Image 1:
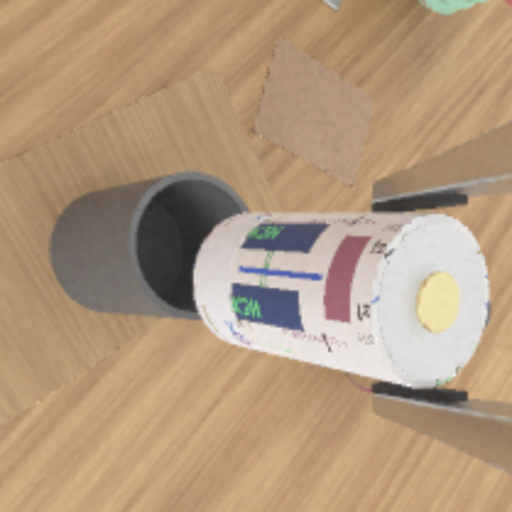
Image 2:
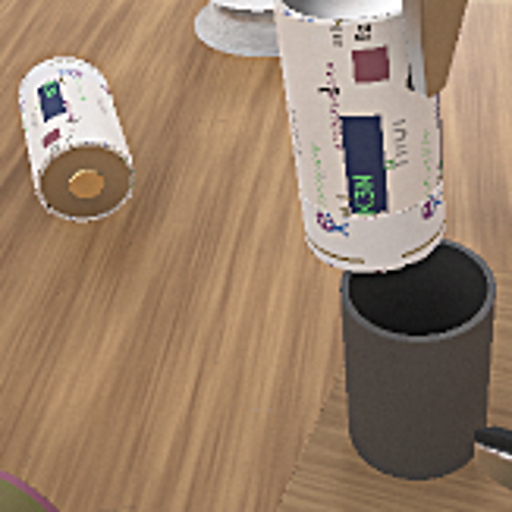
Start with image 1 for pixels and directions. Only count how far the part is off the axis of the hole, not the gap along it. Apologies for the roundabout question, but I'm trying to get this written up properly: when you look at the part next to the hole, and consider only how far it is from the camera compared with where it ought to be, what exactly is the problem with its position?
It's too far from the camera

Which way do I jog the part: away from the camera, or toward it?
toward

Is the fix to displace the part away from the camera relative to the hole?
No

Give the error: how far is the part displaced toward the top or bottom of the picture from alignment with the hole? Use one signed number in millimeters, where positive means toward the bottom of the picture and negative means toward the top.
+9 mm

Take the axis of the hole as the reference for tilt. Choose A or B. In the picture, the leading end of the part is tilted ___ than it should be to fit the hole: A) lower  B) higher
B

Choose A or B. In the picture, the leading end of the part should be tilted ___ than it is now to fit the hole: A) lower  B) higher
A

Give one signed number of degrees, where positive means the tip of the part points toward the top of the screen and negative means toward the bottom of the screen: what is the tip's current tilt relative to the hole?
4
